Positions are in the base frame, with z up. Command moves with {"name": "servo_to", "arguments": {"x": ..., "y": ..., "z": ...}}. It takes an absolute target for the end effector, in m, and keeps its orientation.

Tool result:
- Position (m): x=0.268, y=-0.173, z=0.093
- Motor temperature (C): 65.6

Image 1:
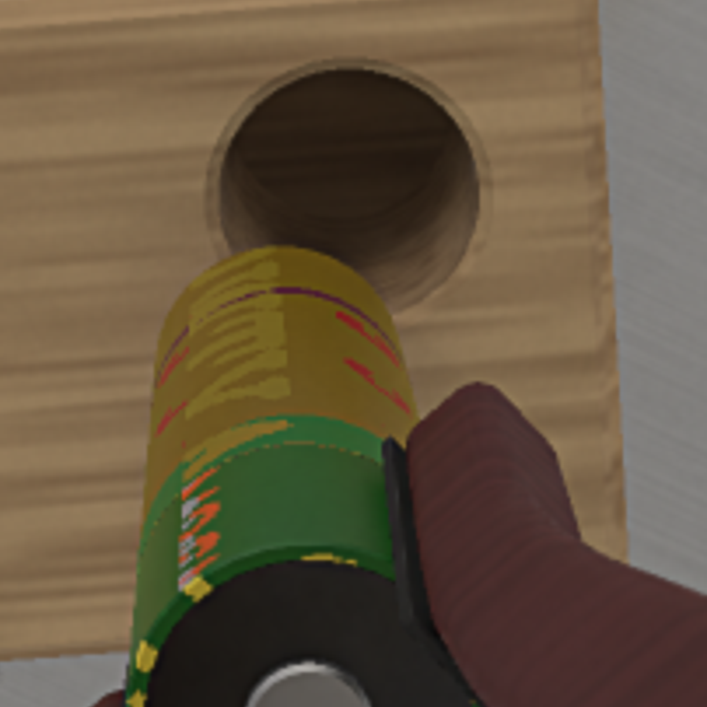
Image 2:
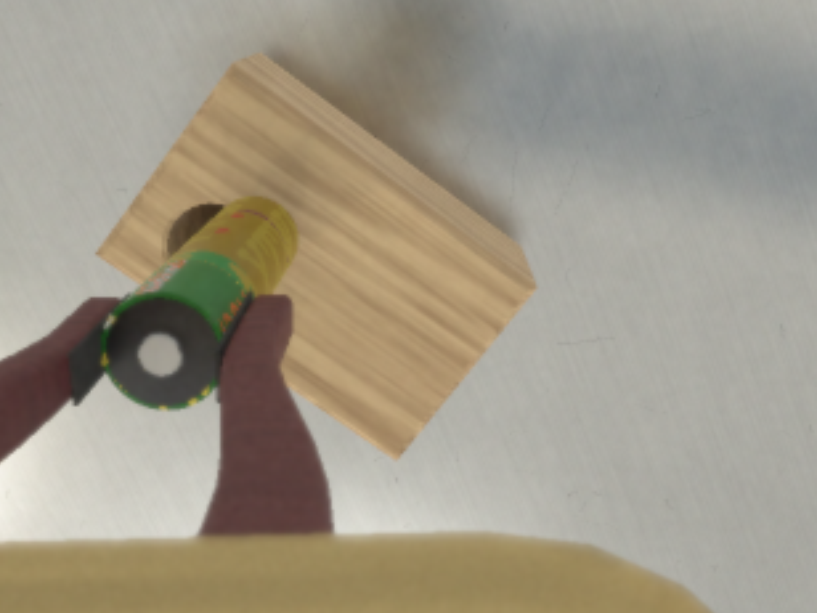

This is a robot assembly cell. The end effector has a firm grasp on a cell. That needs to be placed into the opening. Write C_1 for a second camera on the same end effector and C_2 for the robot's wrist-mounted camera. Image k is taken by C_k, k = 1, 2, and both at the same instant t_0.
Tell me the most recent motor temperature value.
65.6 C
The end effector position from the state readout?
x=0.268, y=-0.173, z=0.093
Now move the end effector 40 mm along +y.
{"name": "servo_to", "arguments": {"x": 0.268, "y": -0.133, "z": 0.093}}
